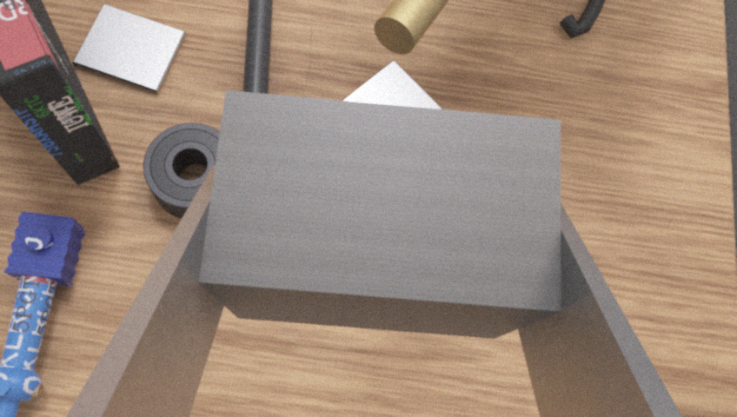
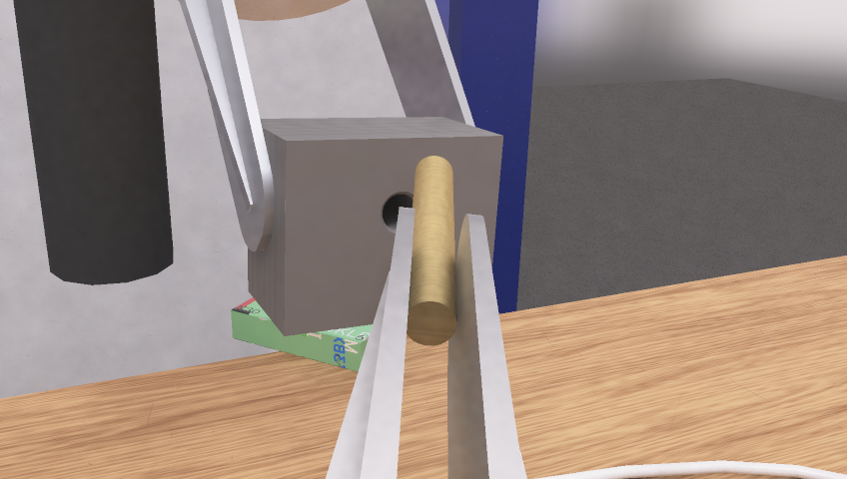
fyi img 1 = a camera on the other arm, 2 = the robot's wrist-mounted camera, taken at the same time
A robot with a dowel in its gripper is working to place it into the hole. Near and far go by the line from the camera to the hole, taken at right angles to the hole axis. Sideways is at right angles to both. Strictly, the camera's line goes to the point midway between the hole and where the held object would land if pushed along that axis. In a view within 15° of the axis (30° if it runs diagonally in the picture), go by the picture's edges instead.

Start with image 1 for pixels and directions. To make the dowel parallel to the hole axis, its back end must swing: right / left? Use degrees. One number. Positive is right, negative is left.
-26
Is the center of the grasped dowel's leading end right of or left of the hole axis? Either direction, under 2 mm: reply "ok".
ok
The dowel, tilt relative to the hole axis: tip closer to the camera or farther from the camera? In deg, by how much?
14° closer
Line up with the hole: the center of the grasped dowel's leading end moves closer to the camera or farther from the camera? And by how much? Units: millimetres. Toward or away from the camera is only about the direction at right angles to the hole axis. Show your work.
Image 1: tip at (393, 36), hole at (382, 143)
Image 2: tip at (434, 173), hole at (400, 212)
Let g be the gap along the axis, d the offset away from image 1's camera, and s the offset to the right in image 1
s ≈ 0.5 mm
In image 1 it looks 16.1 mm out along the axis: 0.93 g - 0.36 d = 16.1
In image 2 it looks -9.3 mm across the axis (down is positive): 0.88 d + 0.47 s = -9.3
Solving: g = 13.1 mm, d = -10.8 mm
Answer: 10.8 mm farther
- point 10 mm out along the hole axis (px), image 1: (386, 86)
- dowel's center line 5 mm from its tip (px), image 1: (409, 15)
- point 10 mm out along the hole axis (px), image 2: (423, 225)
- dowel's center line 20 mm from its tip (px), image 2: (432, 222)
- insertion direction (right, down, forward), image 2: [-0.45, -0.28, 0.85]
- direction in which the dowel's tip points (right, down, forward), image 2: [0.02, -0.47, 0.88]
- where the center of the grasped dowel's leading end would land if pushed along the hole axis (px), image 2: (403, 159)
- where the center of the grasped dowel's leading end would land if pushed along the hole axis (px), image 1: (388, 116)
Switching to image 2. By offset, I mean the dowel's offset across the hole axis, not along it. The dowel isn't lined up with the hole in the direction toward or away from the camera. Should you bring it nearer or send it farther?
Farther
